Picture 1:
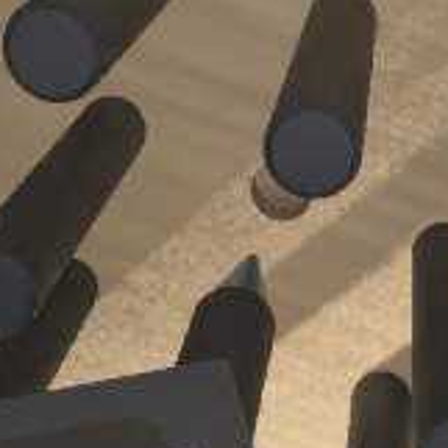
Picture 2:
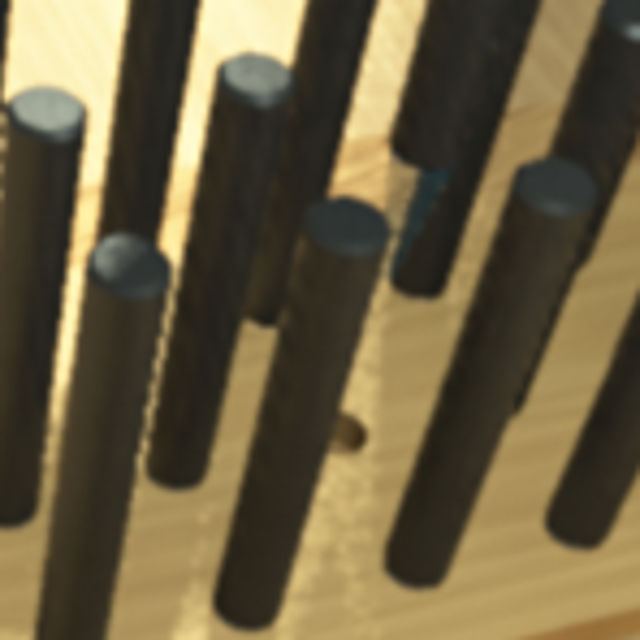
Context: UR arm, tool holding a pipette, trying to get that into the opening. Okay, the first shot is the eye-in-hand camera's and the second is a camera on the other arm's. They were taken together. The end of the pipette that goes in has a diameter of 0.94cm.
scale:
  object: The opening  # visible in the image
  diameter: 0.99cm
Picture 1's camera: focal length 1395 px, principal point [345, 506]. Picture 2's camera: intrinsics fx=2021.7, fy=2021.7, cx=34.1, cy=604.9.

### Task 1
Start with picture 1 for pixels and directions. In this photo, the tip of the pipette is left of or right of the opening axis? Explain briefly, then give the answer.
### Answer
Leading end at [251, 260], opening at [281, 190]
Gap along the axis ≈ 31.8 mm
Pushed straight in, it lands at [271, 193]
Its miss has a component of 8.9 px left
Scale that way ≈ 6.33 px/mm
Offset = 8.9 / 6.33 = 1.4 mm
Final answer: Left

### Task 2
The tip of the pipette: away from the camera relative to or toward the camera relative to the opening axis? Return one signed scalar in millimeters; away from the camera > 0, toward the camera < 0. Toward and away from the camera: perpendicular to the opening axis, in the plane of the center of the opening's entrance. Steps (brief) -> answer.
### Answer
Picture 1: leading end at [251, 260], opening at [281, 190]
Picture 2: leading end at [386, 278], opening at [337, 432]
Let g be the gap along the axis, d the offset away from picture 1's camera, and s the offset to the right in picture 1
s ≈ -1.4 mm
In picture 1 it looks 10.2 mm out along the axis: 0.29 g + 0.96 d + 0.01 s = 10.2
In picture 2 it looks 23.3 mm out along the axis: 0.7 g + 0.55 d - 0.46 s = 23.3
Solving: g = 31.5 mm, d = 1.1 mm
Final answer: 1.1

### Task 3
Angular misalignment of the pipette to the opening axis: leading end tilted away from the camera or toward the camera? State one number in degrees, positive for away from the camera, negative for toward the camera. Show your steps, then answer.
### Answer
Leading end at [251, 260]
30 mm back along its center line: [229, 342]
If it were straight, that would be at [227, 342]
The difference has a component of 0.8 px toward the camera
At about 7.66 px/mm, that's 0.8 / 7.66 = 0.1 mm
Its rear end leans asin(0.1 / 30) = 0° that way
Final answer: 0

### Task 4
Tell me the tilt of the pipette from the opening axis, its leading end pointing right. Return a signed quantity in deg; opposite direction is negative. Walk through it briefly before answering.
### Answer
Leading end at [251, 260]
30 mm back along its center line: [229, 342]
If it were straight, that would be at [227, 342]
The difference has a component of 1.7 px right
At about 8.37 px/mm, that's 1.7 / 8.37 = 0.2 mm
Its rear end leans asin(0.2 / 30) = 0° that way
Final answer: 0

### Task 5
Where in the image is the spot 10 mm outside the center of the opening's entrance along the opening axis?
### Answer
[276, 209]

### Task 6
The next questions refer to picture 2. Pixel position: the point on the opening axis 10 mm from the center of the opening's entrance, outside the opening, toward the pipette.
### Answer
[350, 388]

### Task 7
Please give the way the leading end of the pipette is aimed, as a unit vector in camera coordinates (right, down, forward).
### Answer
[-0.08, 0.60, 0.80]

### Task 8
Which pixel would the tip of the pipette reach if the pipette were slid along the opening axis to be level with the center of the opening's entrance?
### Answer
[342, 426]
